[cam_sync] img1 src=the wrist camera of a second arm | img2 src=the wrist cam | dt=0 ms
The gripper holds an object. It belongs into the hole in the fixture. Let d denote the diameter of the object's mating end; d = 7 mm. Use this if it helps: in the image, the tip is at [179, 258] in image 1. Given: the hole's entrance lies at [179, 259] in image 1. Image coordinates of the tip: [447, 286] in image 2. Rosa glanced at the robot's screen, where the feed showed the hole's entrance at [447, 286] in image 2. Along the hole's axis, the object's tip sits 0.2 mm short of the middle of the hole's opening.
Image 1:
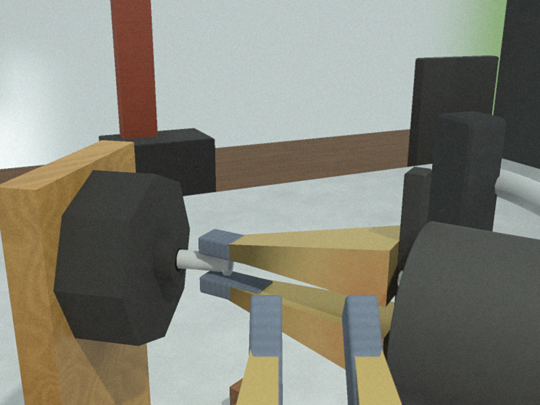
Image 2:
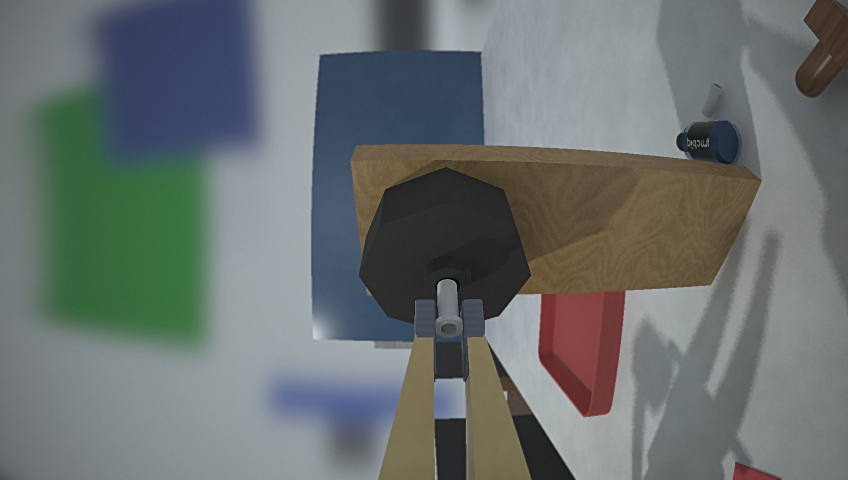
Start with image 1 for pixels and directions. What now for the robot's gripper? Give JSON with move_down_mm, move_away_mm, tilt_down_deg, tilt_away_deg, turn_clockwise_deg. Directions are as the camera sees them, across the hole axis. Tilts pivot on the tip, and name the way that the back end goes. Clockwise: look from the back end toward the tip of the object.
{"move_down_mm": 0.4, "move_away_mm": -0.2, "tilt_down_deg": 1, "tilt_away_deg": 0, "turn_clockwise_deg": 0}
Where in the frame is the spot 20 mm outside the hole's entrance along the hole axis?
[230, 264]
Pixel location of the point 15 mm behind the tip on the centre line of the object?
[218, 262]
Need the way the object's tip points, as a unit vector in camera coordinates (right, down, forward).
[-0.98, -0.06, 0.19]
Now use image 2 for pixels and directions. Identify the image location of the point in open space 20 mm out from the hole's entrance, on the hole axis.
[450, 329]
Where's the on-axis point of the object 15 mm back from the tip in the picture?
[448, 317]
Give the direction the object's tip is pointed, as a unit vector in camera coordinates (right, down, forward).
[0.01, -0.61, 0.79]
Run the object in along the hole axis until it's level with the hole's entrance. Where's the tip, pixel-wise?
[447, 285]
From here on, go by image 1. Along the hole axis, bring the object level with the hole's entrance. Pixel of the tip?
[179, 258]
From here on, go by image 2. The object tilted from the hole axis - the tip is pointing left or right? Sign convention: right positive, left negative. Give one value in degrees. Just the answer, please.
1
